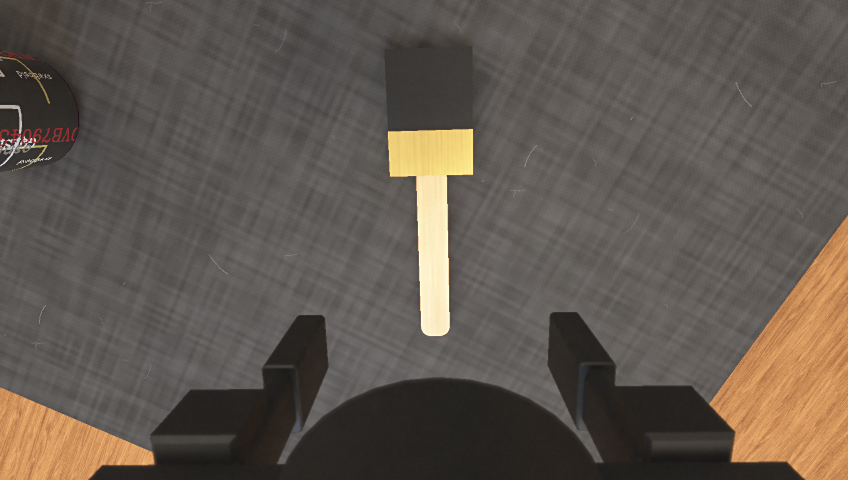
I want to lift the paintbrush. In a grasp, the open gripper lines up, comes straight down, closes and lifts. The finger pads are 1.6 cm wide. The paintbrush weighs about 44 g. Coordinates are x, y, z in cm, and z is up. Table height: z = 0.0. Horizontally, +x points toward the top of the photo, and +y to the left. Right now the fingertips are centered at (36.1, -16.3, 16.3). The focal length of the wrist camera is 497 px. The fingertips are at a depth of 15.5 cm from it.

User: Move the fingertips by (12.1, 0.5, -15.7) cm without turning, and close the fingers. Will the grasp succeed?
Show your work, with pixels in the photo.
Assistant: Open fingertips: (365, 20) and (488, 17)
Their height above the table: 0.6 cm
Way in: clear.
Between the pads: nothing. They close 0.7 cm to the side of it.
Answer: No.
